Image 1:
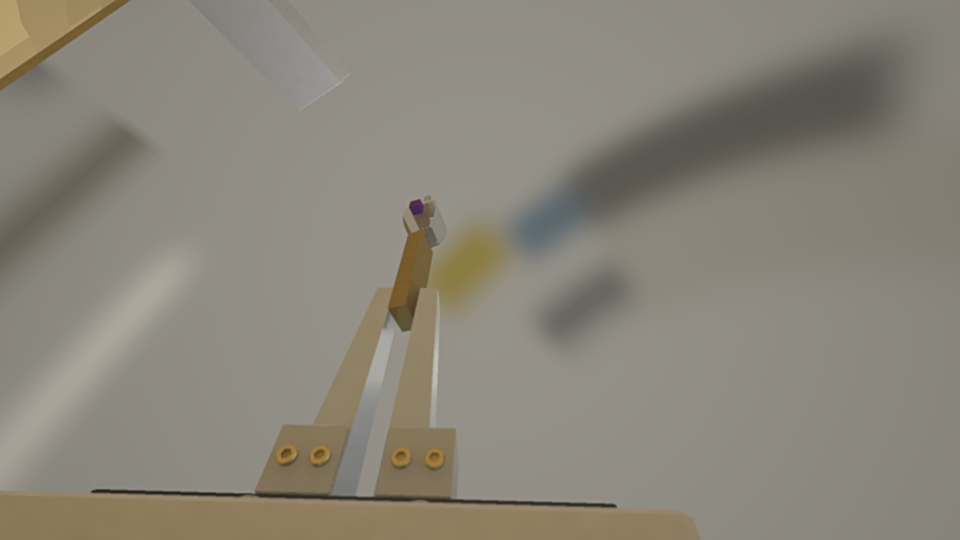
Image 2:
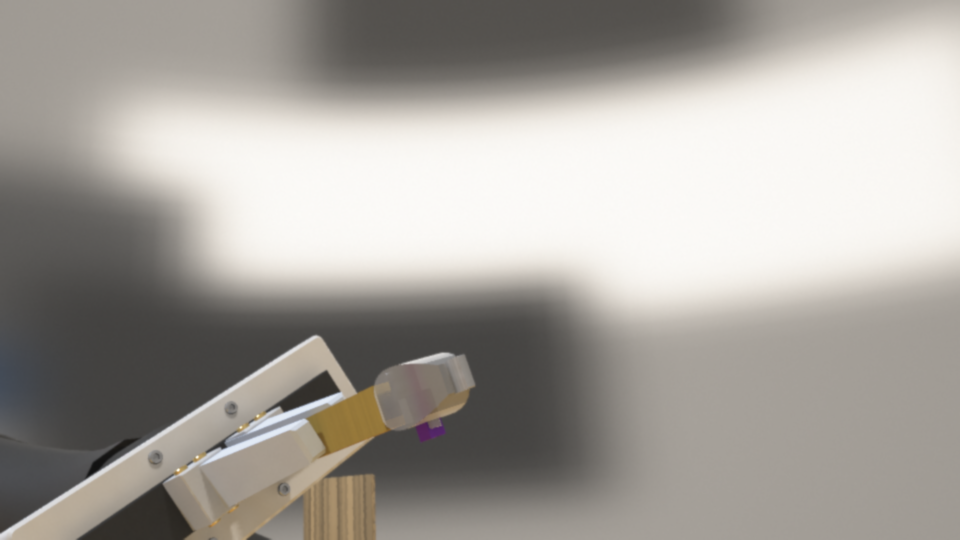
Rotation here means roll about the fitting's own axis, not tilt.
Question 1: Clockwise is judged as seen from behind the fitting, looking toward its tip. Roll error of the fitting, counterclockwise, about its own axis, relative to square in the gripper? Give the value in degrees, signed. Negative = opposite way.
17
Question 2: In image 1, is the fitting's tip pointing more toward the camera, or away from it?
Away
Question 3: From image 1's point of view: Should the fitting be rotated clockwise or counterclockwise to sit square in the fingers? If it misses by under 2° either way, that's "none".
Clockwise
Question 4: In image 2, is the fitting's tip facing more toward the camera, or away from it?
Toward
